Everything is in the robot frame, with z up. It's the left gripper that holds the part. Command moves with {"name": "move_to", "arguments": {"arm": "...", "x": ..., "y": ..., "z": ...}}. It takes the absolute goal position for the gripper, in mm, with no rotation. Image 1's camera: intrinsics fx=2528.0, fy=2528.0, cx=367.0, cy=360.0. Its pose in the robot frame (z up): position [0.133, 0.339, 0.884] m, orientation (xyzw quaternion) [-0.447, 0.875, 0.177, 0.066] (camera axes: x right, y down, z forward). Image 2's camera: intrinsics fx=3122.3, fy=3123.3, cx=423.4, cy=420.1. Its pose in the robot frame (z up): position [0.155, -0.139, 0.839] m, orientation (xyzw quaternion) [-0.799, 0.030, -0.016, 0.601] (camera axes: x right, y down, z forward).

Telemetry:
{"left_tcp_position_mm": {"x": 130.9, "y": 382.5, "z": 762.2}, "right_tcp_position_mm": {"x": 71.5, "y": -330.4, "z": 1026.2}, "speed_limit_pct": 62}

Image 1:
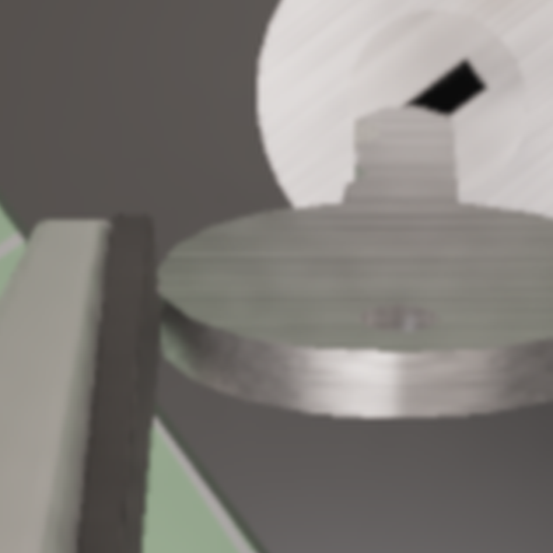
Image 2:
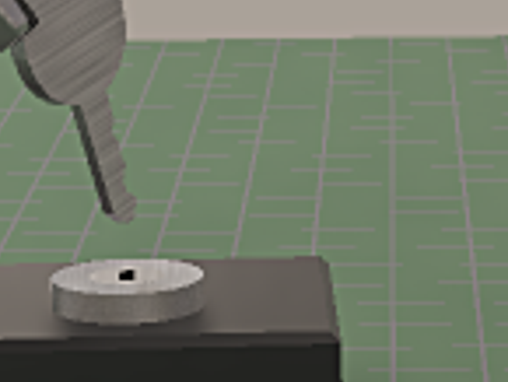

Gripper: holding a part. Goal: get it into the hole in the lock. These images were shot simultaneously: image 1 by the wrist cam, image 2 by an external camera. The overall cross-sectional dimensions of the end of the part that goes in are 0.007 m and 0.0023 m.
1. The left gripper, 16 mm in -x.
{"name": "move_to", "arguments": {"arm": "left", "x": 114.9, "y": 382.5, "z": 762.2}}
